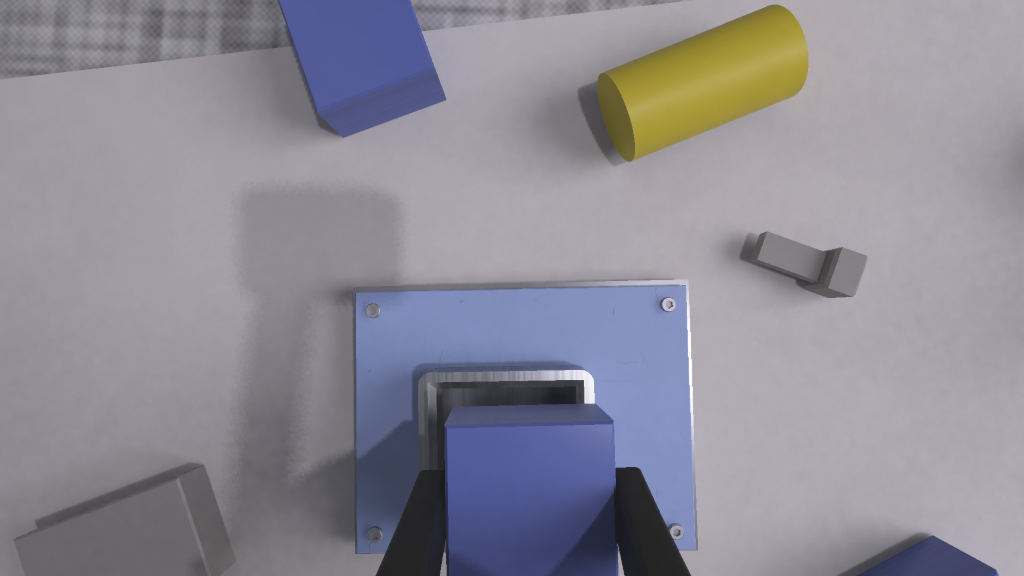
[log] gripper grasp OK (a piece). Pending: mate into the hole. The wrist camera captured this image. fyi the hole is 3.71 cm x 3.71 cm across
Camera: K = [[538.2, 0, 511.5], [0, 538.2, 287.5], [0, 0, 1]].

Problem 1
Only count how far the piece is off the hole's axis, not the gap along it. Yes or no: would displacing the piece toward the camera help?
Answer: Yes
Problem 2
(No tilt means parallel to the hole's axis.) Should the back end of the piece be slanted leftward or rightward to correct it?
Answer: It should be slanted leftward.
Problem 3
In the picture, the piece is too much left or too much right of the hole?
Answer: Too much right
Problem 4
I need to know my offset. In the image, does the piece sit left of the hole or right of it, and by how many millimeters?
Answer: Right of it, 5.0 mm
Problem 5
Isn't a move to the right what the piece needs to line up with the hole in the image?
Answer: No
